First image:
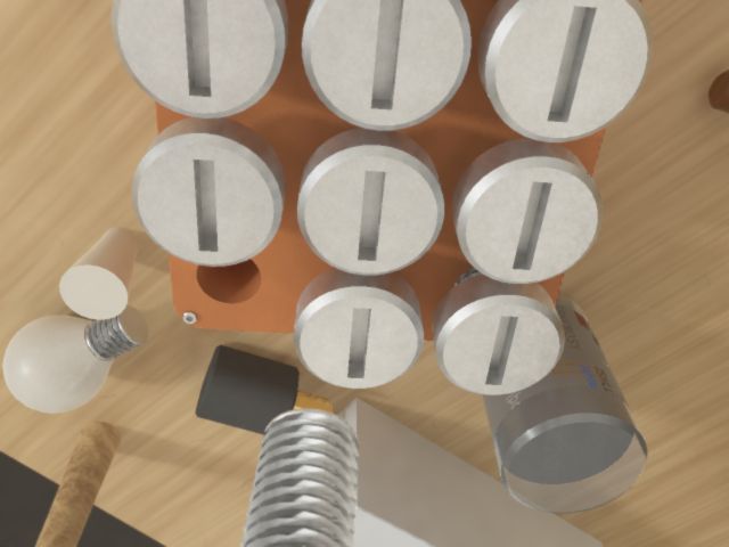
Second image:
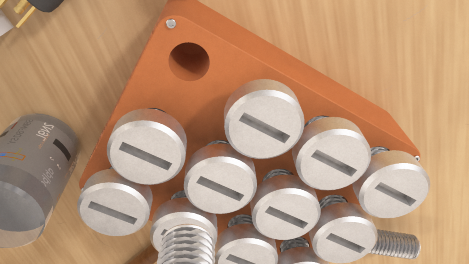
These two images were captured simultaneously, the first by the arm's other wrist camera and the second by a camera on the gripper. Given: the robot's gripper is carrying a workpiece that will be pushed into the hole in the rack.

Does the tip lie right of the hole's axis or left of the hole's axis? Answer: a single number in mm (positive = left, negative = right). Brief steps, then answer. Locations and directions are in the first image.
Tip at (311, 439), hole at (228, 277)
Gap along the axis ≈ 86.6 mm
Pushed straight in, it lands at (324, 229)
Its miss has a component of 86.0 px right
Scale that way ≈ 3.19 px/mm
Offset = 86.0 / 3.19 = 27.0 mm
Answer: -27.0
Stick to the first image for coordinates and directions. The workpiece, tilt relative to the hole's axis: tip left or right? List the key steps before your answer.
Tip at (311, 439)
20 mm back along its center line: (300, 525)
If it were straight, that would be at (305, 523)
The difference has a component of 5.0 px left
At about 5.54 px/mm, that's 5.0 / 5.54 = 0.9 mm
Its back end leans asin(0.9 / 20) = 3° that way, so its tip points right
Answer: right
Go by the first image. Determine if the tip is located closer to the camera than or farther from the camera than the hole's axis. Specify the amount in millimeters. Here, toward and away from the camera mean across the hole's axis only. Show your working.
The first image: tip at (311, 439), hole at (228, 277)
The second image: tip at (187, 243), hole at (189, 62)
Let g be the gap along the axis, d the offset away from the first image's camera, and s the offset to the right in the first image
s ≈ 26.9 mm
In the first image it looks 27.9 mm out along the axis: 0.57 g + 0.81 d - 0.09 s = 27.9
In the second image it looks 64.4 mm out along the axis: 0.37 g - 0.44 d + 0.82 s = 64.4
Solving: g = 86.5 mm, d = -23.5 mm
Answer: 23.5 mm closer
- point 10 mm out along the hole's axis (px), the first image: (224, 295)
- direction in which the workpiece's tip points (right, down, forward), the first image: [0.04, -0.57, 0.82]
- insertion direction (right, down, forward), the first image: [-0.02, -0.55, 0.83]
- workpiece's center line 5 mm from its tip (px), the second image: (187, 253)
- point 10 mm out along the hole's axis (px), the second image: (188, 69)
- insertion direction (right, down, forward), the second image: [-0.04, -0.52, 0.85]
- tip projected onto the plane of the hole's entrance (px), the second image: (196, 123)
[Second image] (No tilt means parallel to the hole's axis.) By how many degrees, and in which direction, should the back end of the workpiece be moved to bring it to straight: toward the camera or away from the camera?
3°, away from the camera
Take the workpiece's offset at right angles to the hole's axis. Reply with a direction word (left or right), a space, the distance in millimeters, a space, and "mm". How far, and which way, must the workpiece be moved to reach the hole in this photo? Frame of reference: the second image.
left 6.9 mm
